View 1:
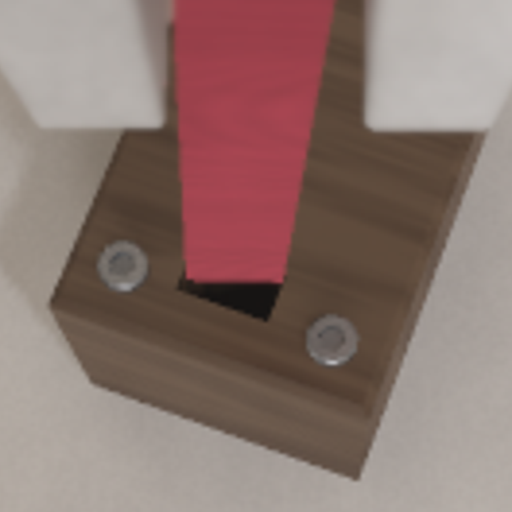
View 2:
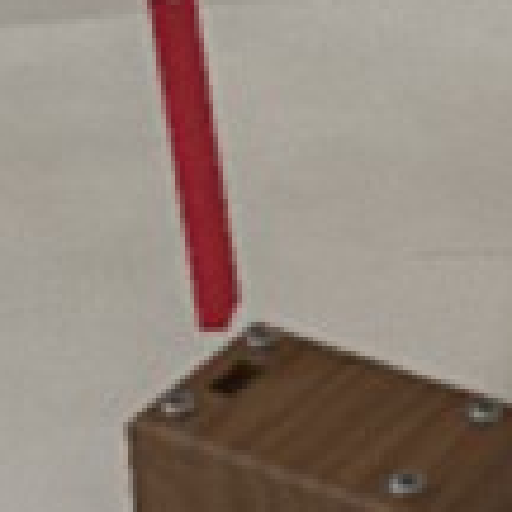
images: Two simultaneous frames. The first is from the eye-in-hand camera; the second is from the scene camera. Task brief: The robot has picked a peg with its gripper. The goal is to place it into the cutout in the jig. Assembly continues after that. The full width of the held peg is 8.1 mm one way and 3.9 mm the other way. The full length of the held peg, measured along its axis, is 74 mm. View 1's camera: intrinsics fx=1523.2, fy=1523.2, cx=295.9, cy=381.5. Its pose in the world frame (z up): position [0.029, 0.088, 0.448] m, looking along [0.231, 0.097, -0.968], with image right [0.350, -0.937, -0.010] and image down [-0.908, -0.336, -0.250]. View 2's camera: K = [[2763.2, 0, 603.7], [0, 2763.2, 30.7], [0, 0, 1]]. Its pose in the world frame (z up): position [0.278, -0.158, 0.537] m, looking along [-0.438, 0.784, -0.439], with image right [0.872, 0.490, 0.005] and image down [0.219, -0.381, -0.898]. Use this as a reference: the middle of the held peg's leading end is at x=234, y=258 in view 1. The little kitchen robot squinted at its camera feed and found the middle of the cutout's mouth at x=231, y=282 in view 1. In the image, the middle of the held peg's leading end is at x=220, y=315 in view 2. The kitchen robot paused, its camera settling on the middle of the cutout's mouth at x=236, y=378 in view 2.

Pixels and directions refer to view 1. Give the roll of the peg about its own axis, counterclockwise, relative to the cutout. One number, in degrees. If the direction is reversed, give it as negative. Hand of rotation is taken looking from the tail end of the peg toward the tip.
20
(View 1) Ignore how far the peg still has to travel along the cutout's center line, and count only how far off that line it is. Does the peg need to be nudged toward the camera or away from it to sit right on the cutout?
Away from it
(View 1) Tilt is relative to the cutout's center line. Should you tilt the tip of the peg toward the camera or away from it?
toward
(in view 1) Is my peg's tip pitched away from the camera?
Yes.
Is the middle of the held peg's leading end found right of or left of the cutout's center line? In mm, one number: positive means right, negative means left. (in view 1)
0.7
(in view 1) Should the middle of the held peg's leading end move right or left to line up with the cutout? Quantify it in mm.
Left, 0.7 mm
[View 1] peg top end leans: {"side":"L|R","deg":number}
{"side":"R","deg":3}
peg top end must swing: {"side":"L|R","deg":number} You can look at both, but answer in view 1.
{"side":"L","deg":3}
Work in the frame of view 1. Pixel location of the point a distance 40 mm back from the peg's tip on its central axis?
x=247, y=66
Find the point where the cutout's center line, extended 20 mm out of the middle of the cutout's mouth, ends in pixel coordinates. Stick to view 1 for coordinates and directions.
x=217, y=202
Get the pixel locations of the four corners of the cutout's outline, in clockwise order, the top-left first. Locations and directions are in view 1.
x=194, y=242, x=286, y=274, x=267, y=322, x=175, y=289
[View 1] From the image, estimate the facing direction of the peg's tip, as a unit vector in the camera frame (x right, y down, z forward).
[-0.06, 0.20, 0.98]
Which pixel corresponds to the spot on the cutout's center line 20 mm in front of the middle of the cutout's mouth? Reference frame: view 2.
x=229, y=259
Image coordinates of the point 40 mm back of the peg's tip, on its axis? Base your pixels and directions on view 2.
x=183, y=74
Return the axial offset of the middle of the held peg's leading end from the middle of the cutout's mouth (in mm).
11.1 mm
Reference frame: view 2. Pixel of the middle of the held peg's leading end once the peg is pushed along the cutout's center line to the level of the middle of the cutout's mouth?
x=224, y=380
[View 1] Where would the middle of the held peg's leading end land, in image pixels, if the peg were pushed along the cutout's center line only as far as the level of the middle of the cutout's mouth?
x=240, y=298
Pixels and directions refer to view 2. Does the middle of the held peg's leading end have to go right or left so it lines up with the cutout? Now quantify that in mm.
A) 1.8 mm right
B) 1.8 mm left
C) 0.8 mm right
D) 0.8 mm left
A
